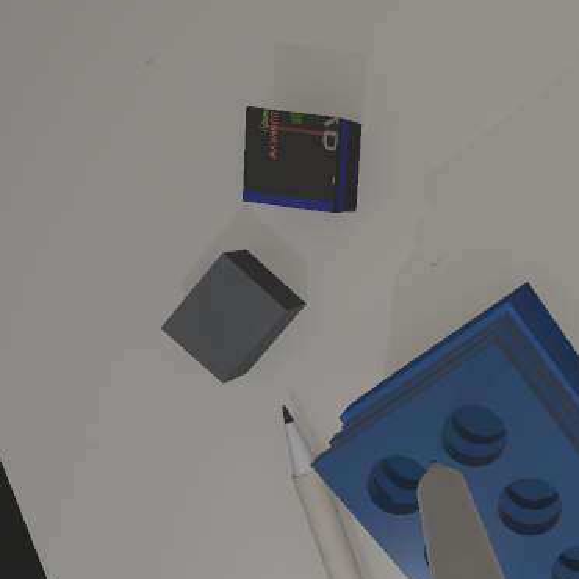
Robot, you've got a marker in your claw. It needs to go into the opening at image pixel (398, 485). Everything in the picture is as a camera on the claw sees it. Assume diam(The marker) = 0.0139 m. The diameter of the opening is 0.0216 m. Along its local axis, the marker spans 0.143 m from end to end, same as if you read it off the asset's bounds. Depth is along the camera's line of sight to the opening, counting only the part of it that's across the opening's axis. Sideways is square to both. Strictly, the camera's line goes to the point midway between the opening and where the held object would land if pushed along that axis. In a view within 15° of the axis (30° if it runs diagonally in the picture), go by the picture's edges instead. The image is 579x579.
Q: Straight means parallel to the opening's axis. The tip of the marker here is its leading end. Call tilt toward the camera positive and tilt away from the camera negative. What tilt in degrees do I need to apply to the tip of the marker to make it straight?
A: +16°

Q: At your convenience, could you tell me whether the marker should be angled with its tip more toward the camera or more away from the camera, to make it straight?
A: Toward

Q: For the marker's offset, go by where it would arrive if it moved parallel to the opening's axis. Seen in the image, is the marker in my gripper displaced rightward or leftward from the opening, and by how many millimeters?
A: Rightward, 6.9 mm

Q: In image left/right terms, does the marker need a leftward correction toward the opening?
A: Yes

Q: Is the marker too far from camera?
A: No

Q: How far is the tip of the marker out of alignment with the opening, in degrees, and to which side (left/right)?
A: 9 degrees, left

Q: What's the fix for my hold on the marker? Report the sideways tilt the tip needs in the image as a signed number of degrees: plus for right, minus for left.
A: 9°
